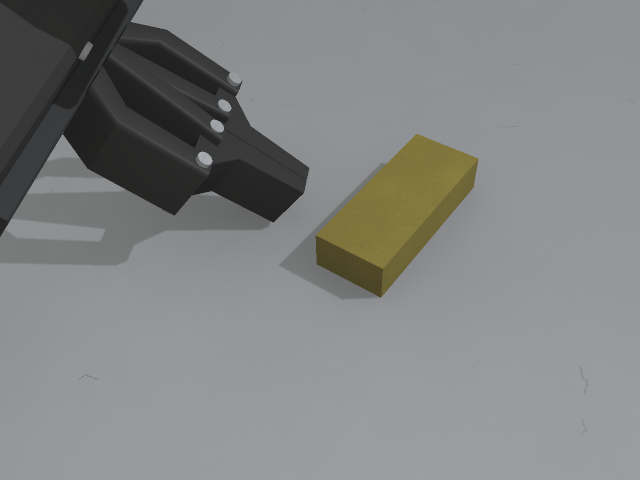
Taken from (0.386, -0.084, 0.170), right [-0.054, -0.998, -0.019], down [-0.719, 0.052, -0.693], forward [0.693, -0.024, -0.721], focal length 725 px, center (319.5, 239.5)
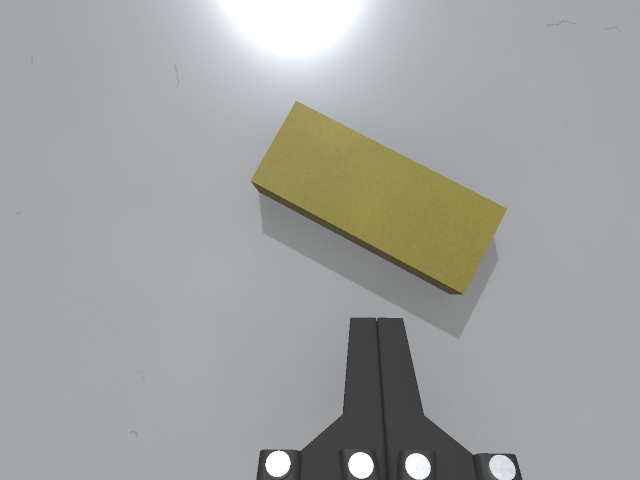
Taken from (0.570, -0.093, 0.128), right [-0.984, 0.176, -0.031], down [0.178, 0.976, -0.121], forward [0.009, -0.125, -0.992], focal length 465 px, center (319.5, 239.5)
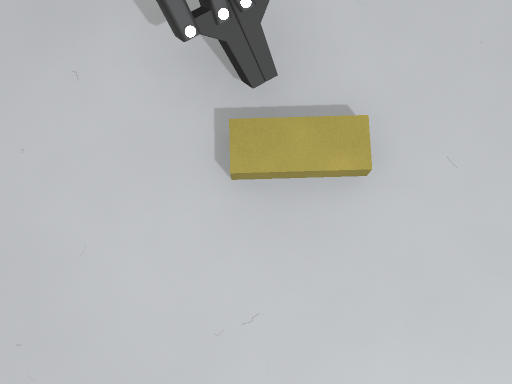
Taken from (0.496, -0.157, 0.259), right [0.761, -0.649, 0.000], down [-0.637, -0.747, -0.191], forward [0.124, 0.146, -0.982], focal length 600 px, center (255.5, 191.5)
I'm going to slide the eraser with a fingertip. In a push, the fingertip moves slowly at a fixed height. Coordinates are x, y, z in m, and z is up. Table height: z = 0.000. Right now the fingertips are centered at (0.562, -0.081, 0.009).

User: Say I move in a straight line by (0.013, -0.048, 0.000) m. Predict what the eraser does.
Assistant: It slides, and turns clockwise by about 20° (seen from above).
